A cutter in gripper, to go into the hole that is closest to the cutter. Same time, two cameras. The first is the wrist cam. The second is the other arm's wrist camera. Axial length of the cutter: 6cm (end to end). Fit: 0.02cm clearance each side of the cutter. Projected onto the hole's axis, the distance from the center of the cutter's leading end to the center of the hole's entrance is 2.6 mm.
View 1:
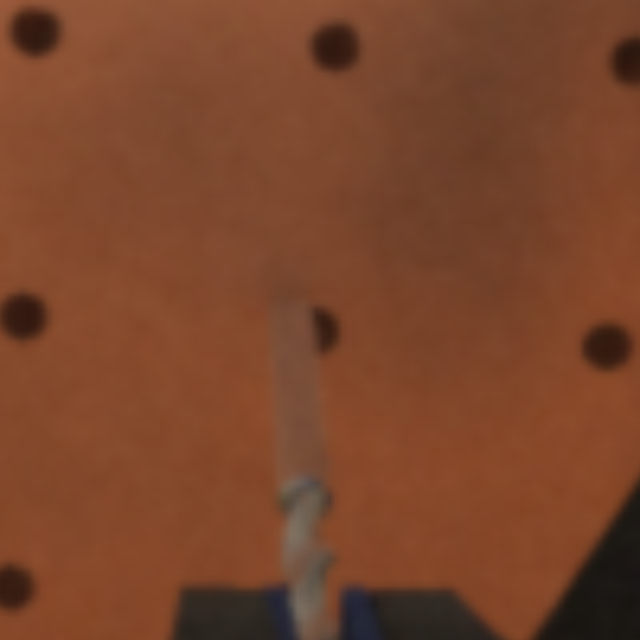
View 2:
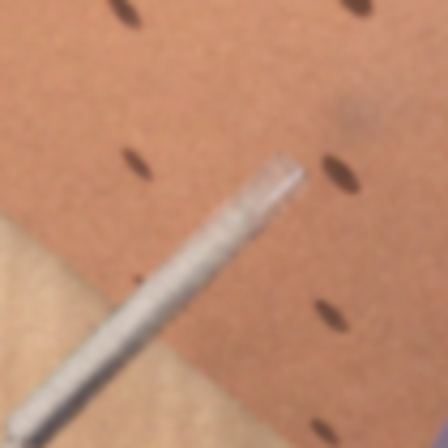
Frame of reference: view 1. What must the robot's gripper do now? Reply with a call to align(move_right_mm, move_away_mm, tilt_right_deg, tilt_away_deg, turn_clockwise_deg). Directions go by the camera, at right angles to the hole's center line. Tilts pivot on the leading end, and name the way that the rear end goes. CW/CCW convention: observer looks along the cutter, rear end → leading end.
align(1.5, 2.3, 2, -6, 0)
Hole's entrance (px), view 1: [315, 331]
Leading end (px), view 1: [290, 316]
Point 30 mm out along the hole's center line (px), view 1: [345, 490]
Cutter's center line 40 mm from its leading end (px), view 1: [313, 617]
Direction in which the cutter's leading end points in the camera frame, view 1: [0.04, -0.35, 0.93]
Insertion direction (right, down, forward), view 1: [0.02, -0.24, 0.97]
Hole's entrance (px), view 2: [340, 175]
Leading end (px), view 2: [294, 167]
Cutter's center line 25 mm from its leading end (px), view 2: [36, 421]
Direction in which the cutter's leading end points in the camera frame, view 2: [0.67, -0.69, 0.27]
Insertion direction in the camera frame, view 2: [0.66, -0.64, 0.38]
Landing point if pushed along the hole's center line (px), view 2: [319, 143]
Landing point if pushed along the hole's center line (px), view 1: [288, 304]
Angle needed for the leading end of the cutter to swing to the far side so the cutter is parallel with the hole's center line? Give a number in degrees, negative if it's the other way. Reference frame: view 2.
7
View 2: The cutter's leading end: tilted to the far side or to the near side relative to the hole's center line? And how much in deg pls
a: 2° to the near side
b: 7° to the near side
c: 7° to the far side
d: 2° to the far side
b
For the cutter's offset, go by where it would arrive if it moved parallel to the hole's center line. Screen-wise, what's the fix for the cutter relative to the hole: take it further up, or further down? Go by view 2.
Take it further down on the screen.
